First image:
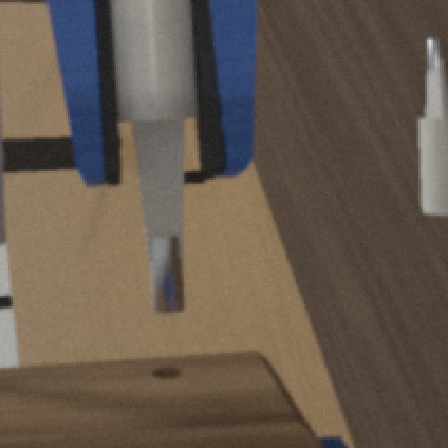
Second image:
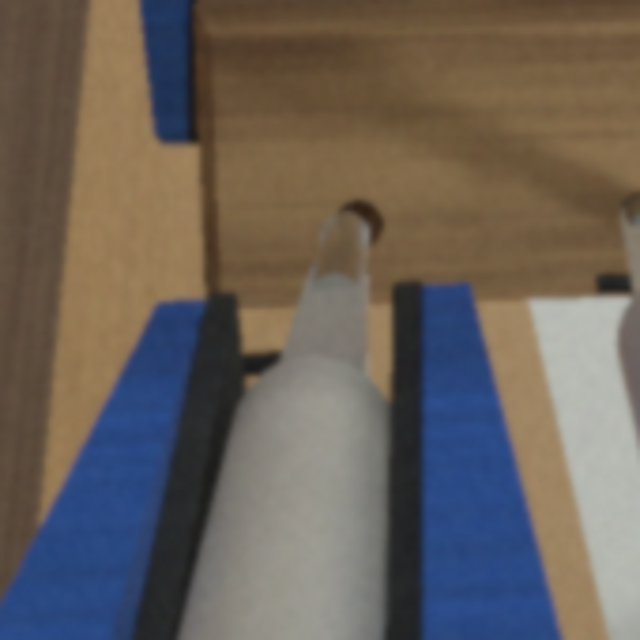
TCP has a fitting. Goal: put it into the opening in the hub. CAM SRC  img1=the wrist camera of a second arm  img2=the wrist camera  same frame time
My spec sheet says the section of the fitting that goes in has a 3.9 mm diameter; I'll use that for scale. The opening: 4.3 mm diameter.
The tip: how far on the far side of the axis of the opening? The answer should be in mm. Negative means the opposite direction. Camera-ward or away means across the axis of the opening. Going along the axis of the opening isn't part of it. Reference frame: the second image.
-3.7
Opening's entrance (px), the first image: (168, 372)
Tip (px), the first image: (169, 309)
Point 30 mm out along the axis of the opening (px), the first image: (151, 129)
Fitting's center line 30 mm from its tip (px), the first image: (153, 60)
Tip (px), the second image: (344, 235)
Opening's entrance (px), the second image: (358, 224)
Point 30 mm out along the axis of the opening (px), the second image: (331, 493)
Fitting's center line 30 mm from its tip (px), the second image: (300, 536)
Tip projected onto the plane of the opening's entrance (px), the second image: (351, 180)
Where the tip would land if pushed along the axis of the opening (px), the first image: (174, 383)
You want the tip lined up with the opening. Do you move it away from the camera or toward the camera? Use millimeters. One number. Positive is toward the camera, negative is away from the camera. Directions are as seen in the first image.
-3.8
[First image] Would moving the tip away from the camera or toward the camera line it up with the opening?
Away
